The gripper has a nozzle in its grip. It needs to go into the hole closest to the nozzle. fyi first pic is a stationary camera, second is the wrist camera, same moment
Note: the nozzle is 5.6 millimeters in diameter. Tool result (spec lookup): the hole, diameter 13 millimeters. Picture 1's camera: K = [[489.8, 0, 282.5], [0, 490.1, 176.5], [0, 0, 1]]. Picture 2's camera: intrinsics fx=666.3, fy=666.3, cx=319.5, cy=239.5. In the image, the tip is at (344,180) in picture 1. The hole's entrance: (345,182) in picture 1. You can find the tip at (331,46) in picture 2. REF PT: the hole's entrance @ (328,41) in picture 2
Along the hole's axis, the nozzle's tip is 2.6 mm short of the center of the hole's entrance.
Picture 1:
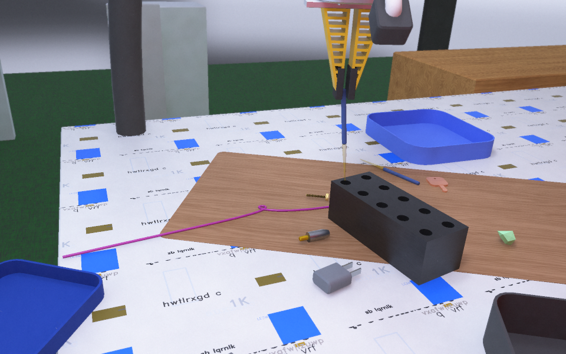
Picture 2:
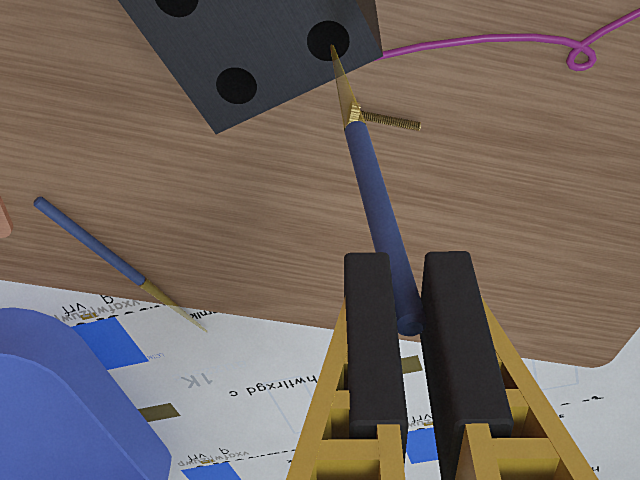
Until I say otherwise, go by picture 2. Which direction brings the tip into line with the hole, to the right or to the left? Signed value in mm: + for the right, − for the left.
-1.1
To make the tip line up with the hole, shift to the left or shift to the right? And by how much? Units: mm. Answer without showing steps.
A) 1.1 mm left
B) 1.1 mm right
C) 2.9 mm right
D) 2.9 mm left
A
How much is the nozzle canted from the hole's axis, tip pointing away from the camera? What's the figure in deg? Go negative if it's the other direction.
1
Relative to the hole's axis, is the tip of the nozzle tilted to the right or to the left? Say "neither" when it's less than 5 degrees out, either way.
Left
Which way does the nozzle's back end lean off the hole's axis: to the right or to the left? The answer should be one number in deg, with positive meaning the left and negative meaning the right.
-6
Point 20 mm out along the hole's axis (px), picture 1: (347,167)
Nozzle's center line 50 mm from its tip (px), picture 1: (344,142)
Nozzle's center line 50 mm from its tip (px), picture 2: (356,133)
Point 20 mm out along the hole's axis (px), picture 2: (328,72)
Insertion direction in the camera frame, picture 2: [0.00, -0.66, 0.75]
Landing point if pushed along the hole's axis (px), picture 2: (331,42)
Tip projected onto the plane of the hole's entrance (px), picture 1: (344,182)
